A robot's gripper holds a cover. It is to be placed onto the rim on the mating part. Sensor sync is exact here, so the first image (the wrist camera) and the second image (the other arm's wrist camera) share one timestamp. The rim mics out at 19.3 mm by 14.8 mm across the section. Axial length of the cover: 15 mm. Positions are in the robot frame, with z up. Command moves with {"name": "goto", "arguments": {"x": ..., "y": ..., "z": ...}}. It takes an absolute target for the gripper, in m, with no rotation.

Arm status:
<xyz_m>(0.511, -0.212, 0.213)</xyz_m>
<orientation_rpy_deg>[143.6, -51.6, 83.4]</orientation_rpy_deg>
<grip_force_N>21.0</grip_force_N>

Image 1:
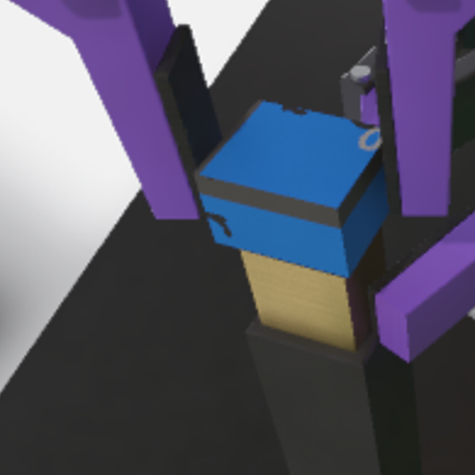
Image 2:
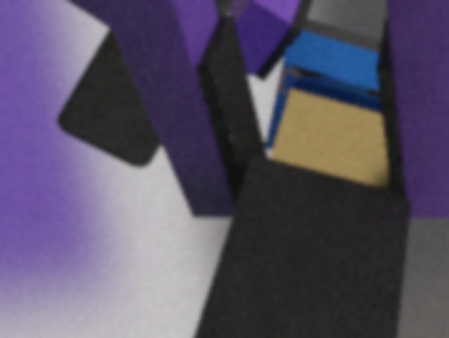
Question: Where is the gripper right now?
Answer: (0.511, -0.212, 0.213)
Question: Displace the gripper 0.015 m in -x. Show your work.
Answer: Now at (0.511, -0.212, 0.213)
Move by (-0.015, 0.000, 0.000)
x: 0.511 - 0.015 = 0.496
y: -0.212 + 0.000 = -0.212
z: 0.213 + 0.000 = 0.213
Answer: {"name": "goto", "arguments": {"x": 0.496, "y": -0.212, "z": 0.213}}
